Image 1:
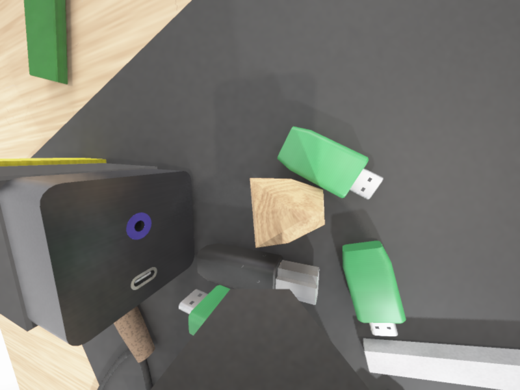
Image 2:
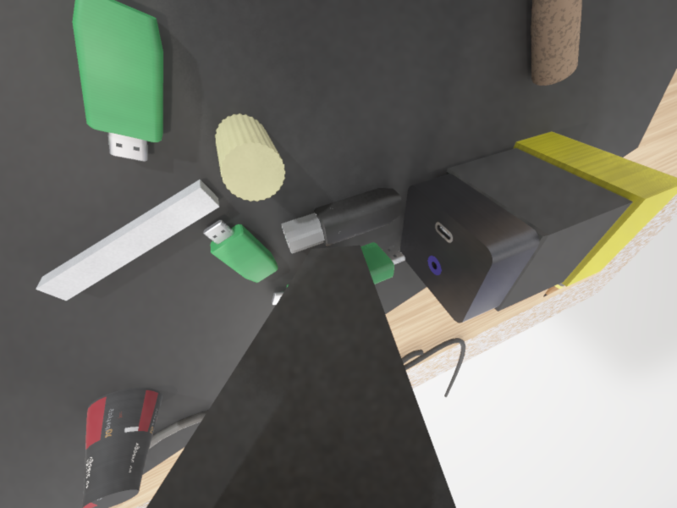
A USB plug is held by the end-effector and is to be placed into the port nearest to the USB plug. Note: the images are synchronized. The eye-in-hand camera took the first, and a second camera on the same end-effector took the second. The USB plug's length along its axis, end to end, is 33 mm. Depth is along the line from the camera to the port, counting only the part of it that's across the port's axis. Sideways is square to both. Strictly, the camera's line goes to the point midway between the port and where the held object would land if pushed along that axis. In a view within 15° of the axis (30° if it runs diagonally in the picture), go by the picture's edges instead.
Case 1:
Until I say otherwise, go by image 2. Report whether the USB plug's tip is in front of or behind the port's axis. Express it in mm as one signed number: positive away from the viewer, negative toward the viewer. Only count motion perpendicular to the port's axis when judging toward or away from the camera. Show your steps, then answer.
Image 2: tip at (399, 252), port at (443, 232)
Image 1: tip at (188, 298), port at (144, 277)
Let g be the gap along the axis, d the offset away from image 2's camera, and s the offset downward in image 2
s ≈ 1.6 mm
In image 2 it looks 17.5 mm out along the axis: 0.83 g + 0.56 d = 17.5
In image 1 it looks 1.5 mm across the axis (down is positive): -1.0 d + 0.1 s = 1.5
Solving: g = 22.0 mm, d = -1.3 mm
=> -1.3
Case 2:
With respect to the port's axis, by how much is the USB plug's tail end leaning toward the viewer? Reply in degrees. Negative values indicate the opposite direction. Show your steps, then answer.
Tip at (399, 252)
10 mm back along its center line: (376, 261)
If it were straight, that would be at (375, 261)
The difference has a component of 0.6 px toward the viewer
At about 0.89 px/mm, that's 0.6 / 0.89 = 0.7 mm
Its tail end leans asin(0.7 / 10) = 4° that way, so its tip points away from the viewer
=> 4
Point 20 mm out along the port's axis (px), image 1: (187, 292)
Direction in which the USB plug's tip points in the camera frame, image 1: [-0.90, -0.15, 0.40]
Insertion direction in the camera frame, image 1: [-0.93, -0.10, 0.36]
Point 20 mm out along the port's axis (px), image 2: (400, 247)
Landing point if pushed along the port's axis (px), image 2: (447, 235)
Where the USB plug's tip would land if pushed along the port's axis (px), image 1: (139, 281)
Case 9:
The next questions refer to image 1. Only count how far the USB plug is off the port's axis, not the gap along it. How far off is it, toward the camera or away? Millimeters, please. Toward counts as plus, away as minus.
+1.5 mm
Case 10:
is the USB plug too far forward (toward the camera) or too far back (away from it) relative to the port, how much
too far forward, 1.5 mm
